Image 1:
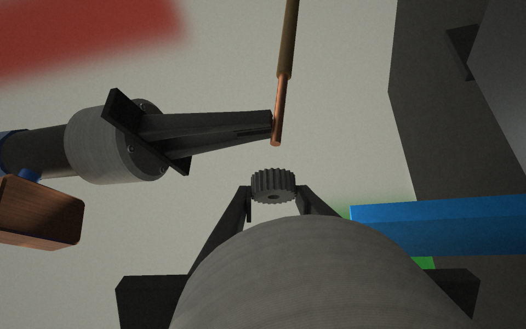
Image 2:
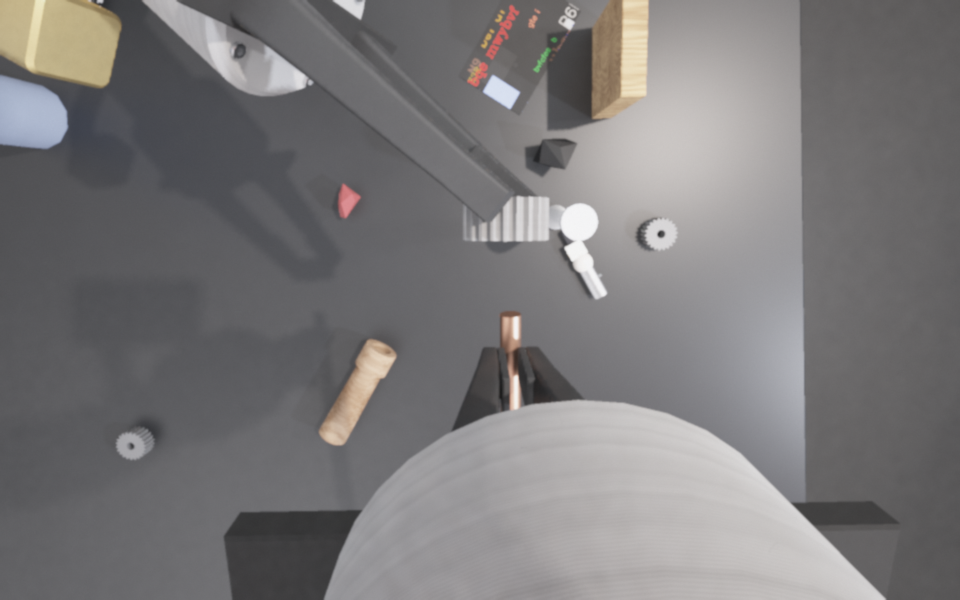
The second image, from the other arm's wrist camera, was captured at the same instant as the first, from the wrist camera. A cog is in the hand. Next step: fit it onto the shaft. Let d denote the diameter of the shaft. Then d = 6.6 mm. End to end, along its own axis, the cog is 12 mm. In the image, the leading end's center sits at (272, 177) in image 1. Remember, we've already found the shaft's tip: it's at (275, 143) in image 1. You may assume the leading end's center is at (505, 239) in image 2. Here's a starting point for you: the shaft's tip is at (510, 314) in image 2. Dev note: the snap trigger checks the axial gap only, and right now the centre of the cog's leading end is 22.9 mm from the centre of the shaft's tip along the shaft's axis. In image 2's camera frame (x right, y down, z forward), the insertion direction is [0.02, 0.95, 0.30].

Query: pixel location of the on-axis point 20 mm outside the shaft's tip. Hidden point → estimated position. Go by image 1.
(271, 173)
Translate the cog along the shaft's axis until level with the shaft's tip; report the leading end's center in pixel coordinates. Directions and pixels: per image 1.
(277, 142)
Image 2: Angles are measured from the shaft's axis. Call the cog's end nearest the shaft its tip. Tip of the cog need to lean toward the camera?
No
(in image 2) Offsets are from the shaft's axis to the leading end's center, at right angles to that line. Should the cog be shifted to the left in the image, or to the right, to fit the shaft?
It should be shifted to the right.
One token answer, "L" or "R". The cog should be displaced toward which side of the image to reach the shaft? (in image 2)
R
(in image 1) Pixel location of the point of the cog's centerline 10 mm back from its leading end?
(273, 193)
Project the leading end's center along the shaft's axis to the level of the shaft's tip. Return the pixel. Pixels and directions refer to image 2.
(505, 312)
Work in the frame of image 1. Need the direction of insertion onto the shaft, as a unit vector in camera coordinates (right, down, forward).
[0.13, -0.90, 0.42]
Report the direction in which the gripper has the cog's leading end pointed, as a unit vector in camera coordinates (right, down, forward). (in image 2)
[0.00, 0.99, 0.15]
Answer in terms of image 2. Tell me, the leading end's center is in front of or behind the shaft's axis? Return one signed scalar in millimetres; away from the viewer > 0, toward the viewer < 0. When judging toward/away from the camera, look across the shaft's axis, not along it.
1
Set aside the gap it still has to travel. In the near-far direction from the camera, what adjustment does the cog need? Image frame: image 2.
Move it nearer the camera.
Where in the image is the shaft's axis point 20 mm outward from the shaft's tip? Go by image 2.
(510, 250)
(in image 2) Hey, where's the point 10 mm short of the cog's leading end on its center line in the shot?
(505, 205)
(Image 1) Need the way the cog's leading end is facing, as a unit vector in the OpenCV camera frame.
[-0.02, -0.89, 0.45]
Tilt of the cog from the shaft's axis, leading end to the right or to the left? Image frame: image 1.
left
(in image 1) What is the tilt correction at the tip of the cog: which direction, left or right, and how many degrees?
Right, 9°
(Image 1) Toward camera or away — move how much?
2 mm away from the camera.
